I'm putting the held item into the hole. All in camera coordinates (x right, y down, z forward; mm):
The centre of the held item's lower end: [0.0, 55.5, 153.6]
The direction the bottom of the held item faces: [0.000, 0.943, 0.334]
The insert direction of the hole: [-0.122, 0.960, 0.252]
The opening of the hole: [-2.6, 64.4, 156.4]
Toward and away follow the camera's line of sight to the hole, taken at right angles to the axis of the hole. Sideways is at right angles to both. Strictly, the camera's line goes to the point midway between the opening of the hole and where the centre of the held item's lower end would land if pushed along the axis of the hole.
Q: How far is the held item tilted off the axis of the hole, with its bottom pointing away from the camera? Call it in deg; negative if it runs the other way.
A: +5.4

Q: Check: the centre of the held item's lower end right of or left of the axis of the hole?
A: Right

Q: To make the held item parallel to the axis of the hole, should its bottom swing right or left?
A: Left
